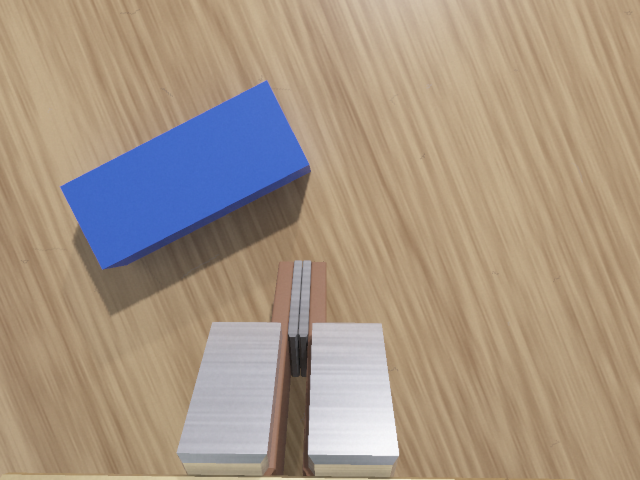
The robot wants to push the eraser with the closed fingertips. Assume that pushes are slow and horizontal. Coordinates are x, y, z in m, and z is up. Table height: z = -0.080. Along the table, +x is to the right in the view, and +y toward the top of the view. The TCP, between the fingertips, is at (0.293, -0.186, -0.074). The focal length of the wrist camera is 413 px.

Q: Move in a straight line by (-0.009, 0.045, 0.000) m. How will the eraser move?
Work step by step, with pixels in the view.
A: The push goes from (303, 281) to (268, 112).
In the view, it goes mostly up.
The center of mass is at (192, 178).
The push's line passes right of the center of mass.
Pushing up, right of the center of mass, turns it counterclockwise.
Answer: It slides, and turns counterclockwise by about 35° (seen from above).
